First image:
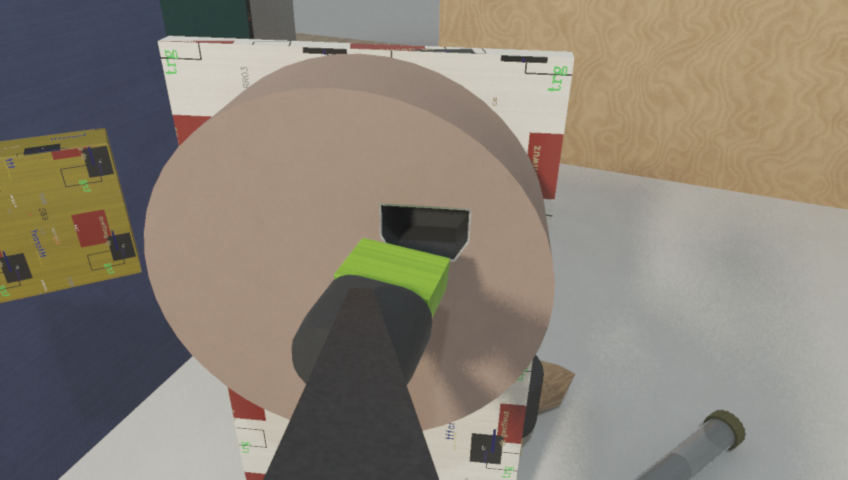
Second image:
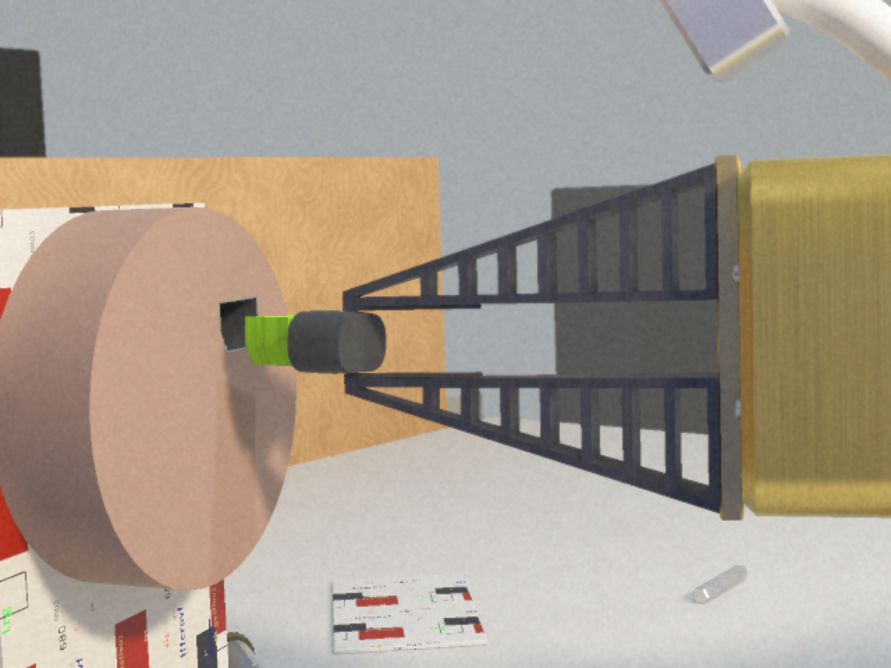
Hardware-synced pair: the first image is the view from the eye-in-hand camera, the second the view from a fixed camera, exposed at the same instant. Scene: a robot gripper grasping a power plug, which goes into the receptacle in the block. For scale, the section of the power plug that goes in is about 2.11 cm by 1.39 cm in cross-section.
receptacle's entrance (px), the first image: (424,233)
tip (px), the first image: (404,272)
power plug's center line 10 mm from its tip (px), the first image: (389,296)
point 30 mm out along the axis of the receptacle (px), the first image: (409,305)
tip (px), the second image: (268,339)
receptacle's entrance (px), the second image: (239,324)
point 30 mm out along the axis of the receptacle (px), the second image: (329,324)
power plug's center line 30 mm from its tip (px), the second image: (350,342)
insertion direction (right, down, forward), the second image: [-0.92, -0.01, 0.38]
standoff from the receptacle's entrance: 11.7 mm
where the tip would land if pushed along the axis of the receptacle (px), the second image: (234,339)
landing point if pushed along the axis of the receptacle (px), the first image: (410,246)
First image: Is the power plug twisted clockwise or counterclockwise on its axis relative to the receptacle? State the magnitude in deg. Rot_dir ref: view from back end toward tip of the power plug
clockwise, 4.2°
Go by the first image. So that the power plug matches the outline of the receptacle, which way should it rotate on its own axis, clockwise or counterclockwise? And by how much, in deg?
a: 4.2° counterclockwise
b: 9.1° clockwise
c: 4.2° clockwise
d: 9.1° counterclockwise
a
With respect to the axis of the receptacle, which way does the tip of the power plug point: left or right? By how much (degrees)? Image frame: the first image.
right, 11.1°
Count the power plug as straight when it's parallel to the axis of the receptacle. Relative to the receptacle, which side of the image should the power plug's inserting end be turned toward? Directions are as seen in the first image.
Left
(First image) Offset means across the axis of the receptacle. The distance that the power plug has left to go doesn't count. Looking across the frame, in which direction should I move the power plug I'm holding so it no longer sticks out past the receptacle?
To the right.
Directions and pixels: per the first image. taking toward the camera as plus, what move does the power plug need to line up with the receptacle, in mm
+4.7 mm
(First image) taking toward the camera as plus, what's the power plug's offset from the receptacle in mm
-4.7 mm
